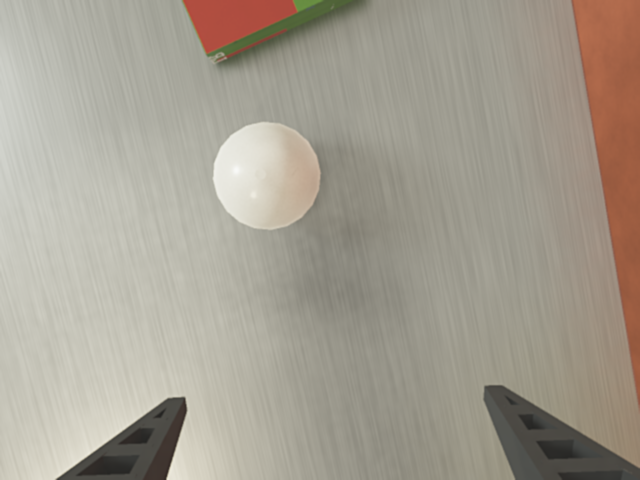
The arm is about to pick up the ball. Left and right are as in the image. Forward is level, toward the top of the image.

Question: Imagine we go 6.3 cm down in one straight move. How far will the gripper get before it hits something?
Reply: All the way
